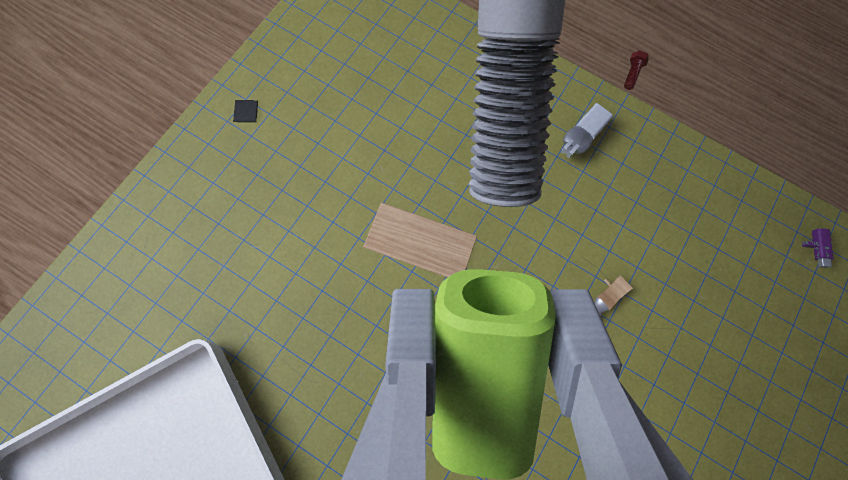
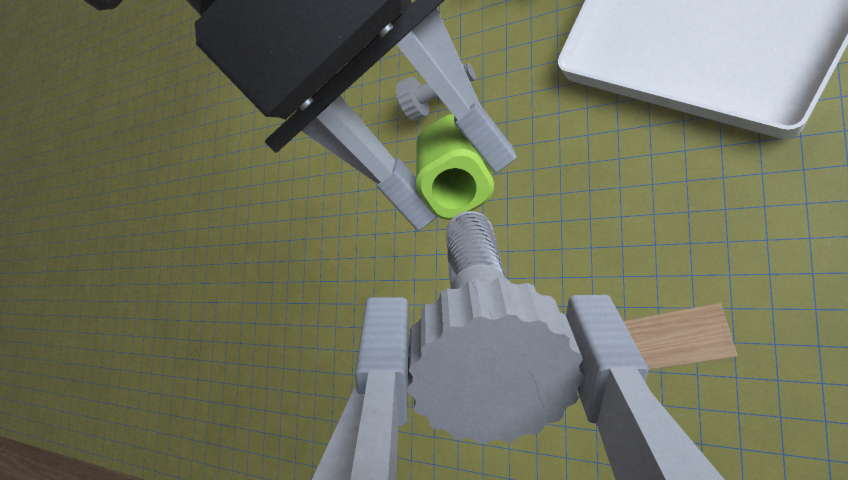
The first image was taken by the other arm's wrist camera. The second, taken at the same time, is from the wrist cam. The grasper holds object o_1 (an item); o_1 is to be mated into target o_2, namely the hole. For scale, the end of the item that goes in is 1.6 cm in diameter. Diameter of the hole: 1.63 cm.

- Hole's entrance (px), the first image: [498, 294]
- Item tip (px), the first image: [504, 194]
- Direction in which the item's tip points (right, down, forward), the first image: [-0.01, 0.89, 0.45]
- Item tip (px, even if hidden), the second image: [469, 231]
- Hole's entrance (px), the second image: [454, 189]
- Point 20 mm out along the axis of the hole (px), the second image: [457, 214]
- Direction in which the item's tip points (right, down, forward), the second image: [-0.01, -0.50, 0.86]
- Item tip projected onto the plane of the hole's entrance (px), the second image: [464, 202]
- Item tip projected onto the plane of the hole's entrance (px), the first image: [497, 278]
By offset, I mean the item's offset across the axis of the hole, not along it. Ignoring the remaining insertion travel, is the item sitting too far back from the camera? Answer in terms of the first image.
Yes.
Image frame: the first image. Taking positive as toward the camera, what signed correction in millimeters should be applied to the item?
+6.8 mm
